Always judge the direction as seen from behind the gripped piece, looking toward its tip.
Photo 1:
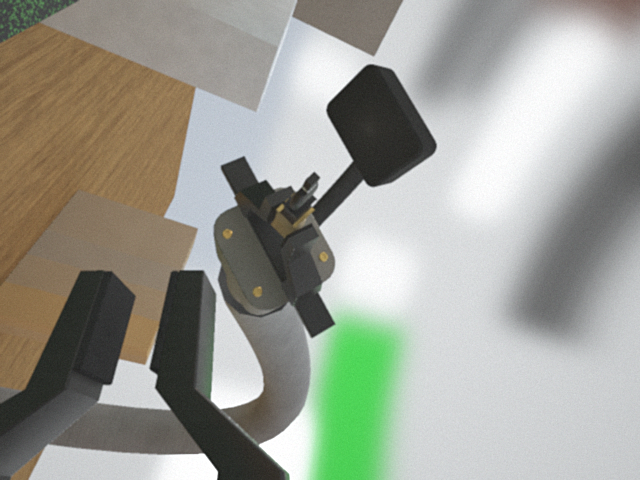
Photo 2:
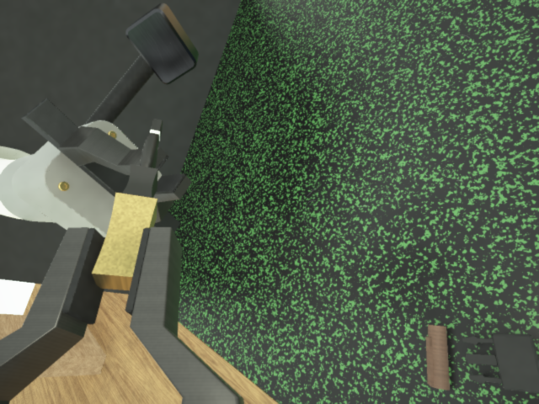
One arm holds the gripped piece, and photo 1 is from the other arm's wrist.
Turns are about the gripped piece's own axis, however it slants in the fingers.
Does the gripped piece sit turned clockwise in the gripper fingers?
yes
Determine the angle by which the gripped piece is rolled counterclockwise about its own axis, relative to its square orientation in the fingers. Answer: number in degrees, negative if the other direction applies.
-17
